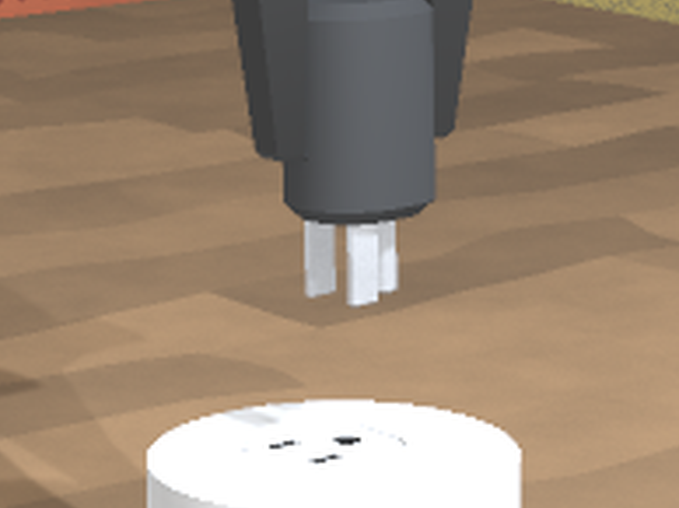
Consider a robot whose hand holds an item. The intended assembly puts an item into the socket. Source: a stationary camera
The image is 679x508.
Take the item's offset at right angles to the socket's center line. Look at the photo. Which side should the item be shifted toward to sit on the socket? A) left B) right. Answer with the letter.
A
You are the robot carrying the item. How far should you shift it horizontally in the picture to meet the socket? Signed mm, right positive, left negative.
-8 mm
